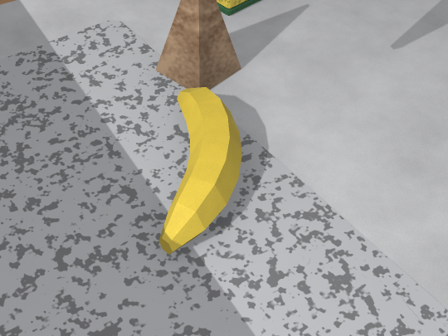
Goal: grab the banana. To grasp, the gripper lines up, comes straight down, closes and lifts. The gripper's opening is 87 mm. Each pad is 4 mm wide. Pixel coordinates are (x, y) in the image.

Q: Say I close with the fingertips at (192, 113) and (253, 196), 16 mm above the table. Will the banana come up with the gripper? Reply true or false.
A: false
